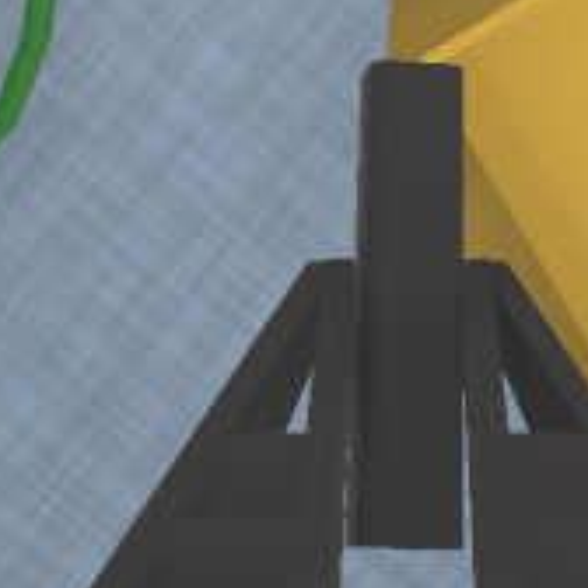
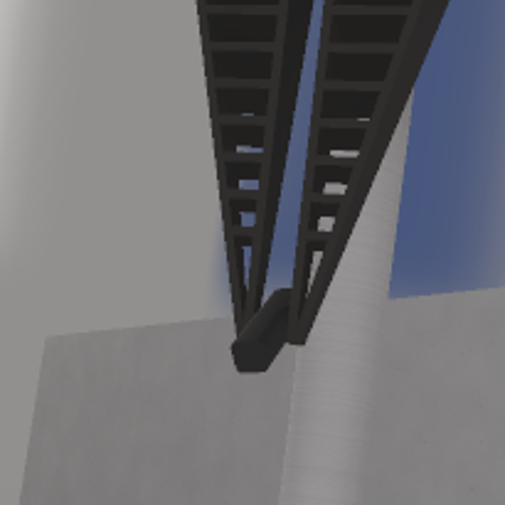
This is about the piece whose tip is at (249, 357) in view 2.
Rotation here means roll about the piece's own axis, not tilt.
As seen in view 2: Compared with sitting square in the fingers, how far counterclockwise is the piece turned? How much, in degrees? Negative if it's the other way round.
+11
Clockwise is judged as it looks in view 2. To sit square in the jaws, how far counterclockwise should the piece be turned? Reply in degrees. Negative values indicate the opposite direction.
-11
